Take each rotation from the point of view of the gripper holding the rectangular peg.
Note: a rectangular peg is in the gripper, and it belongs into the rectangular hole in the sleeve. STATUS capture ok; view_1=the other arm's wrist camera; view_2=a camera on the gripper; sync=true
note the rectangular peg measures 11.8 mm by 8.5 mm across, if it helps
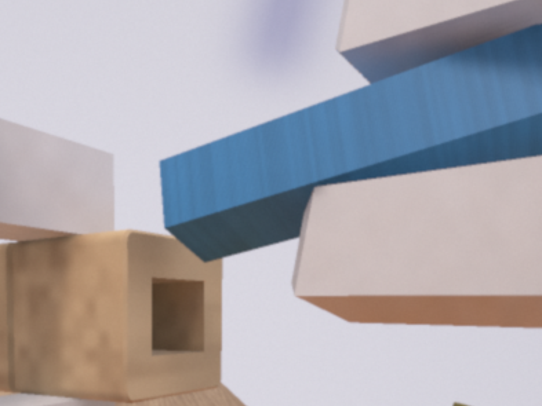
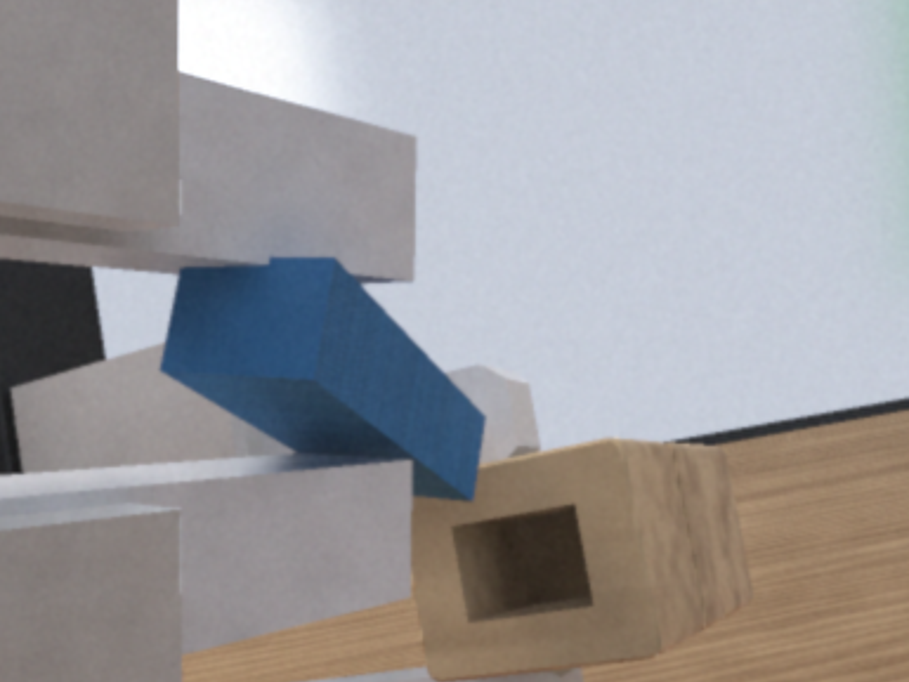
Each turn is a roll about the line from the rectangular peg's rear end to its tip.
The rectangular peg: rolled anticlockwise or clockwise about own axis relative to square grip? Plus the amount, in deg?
Clockwise, 3°
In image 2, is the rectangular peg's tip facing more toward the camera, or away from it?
Away
